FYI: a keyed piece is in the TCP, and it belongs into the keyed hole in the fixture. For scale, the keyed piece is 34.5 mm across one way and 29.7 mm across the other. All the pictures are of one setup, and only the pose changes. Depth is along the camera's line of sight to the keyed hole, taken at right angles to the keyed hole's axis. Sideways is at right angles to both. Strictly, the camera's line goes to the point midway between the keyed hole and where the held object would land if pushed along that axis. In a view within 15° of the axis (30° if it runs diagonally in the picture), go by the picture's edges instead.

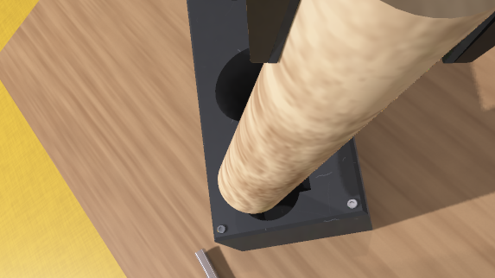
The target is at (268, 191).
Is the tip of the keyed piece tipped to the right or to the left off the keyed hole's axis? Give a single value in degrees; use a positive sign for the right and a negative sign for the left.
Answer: -29
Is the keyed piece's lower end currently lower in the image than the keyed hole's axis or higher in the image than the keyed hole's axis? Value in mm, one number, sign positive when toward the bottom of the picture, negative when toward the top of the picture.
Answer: 2.3
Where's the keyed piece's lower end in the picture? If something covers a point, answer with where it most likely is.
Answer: (251, 180)

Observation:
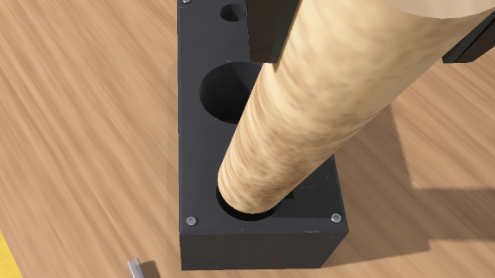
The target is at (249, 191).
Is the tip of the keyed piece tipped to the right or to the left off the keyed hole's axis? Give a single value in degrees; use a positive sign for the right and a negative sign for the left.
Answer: -8
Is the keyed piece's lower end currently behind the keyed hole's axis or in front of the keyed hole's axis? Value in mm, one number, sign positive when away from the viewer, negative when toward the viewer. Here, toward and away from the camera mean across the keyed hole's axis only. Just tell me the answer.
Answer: 0.1
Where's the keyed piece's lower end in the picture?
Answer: (251, 180)

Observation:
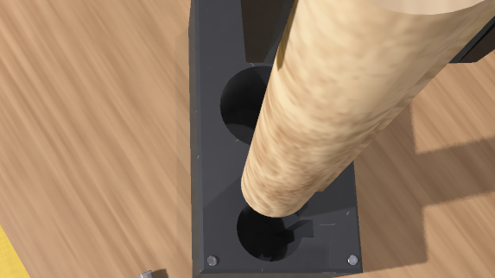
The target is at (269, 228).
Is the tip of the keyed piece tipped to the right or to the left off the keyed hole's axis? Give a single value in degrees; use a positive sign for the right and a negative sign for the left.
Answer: 5
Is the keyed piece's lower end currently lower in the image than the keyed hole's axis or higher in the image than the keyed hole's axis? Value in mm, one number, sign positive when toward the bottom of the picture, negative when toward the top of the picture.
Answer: -17.5
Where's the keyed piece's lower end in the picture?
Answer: (275, 183)

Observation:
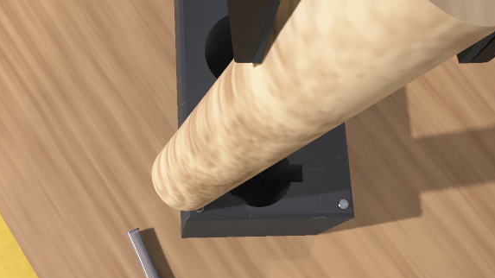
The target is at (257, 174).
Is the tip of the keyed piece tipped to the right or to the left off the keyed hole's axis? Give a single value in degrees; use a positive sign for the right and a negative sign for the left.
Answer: -14
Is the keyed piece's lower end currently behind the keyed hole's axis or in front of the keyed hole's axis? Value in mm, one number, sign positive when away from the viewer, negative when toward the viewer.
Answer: -16.4
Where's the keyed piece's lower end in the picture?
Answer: (185, 177)

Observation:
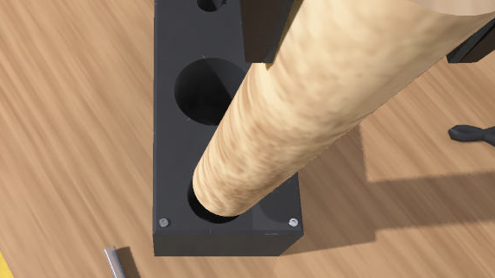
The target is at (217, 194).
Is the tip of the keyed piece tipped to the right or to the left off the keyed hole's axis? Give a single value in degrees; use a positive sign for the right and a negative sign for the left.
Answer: -8
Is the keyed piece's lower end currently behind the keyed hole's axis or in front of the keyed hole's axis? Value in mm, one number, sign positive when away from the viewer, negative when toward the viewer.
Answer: -4.3
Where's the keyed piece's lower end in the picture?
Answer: (226, 183)

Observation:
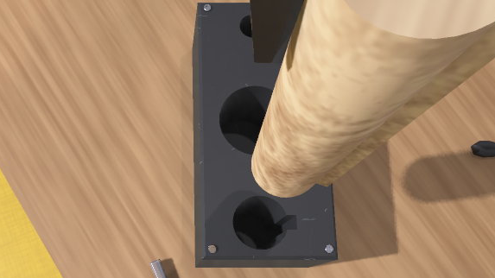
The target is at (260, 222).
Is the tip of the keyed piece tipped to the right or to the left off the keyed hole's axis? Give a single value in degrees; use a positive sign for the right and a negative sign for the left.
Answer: 7
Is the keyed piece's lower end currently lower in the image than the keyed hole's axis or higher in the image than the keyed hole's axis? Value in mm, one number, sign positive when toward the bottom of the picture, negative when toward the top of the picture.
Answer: -16.0
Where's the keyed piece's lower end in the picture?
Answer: (285, 163)

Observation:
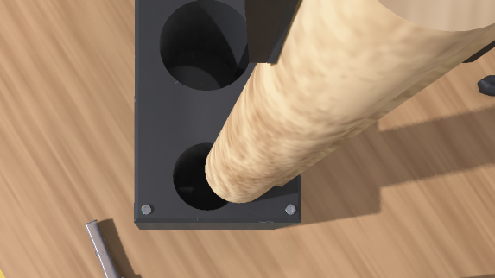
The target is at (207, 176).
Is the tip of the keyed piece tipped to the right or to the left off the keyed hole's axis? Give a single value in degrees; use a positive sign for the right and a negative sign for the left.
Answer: -3
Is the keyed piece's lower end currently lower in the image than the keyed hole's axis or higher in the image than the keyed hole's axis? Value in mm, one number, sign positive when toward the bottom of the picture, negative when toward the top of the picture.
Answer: -2.7
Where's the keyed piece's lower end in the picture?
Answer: (238, 169)

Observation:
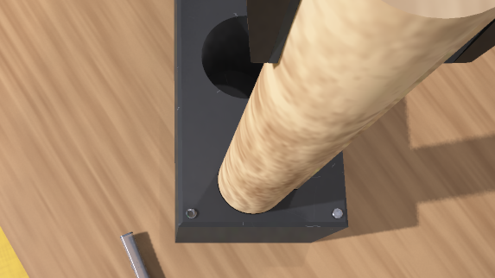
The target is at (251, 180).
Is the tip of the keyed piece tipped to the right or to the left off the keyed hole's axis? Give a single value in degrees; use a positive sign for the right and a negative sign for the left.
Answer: 0
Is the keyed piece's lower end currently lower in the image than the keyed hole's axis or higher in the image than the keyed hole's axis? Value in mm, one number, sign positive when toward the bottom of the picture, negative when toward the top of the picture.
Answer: 0.0
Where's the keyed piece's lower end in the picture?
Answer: (252, 180)
